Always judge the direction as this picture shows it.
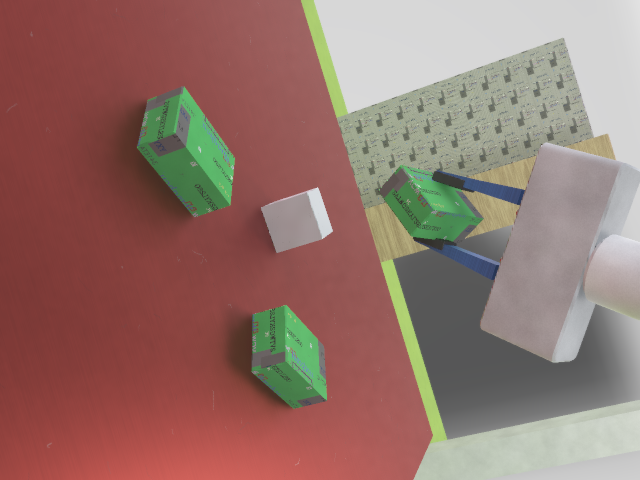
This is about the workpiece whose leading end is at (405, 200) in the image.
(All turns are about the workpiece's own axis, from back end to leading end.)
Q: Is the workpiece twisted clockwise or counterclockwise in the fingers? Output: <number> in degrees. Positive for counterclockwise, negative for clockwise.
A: -29

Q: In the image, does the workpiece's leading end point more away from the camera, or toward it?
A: Toward

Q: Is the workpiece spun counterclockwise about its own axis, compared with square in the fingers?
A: No
